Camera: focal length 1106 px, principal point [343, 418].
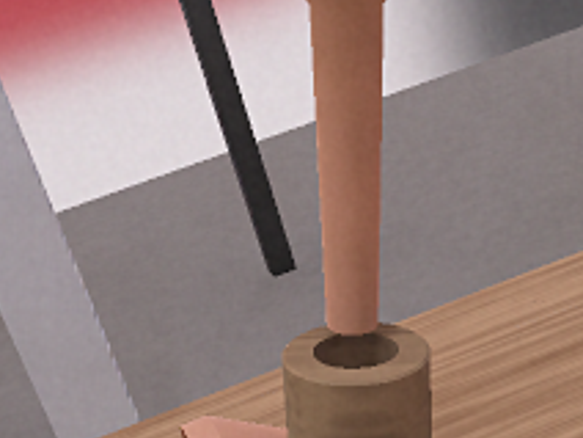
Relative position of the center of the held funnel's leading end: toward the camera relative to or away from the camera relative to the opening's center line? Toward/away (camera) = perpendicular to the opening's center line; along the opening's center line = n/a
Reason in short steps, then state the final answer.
Tip at [352, 324], opening at [355, 350]
Gap along the axis ≈ 1.0 mm
Pushed straight in, it lands at [352, 330]
Its miss has a component of 19.9 px away from the camera
Scale that way ≈ 2.94 px/mm
Offset = 19.9 / 2.94 = 6.8 mm
=> away
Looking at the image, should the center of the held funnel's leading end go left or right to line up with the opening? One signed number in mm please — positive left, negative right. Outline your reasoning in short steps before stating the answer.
Tip at [352, 324], opening at [355, 350]
Gap along the axis ≈ 1.0 mm
Pushed straight in, it lands at [352, 330]
Its miss has a component of 2.1 px left
Scale that way ≈ 7.18 px/mm
Offset = 2.1 / 7.18 = 0.3 mm
=> -0.3
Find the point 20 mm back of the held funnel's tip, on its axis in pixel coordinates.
[350, 186]
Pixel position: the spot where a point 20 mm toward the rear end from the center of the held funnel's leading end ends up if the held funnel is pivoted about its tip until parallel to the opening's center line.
[346, 185]
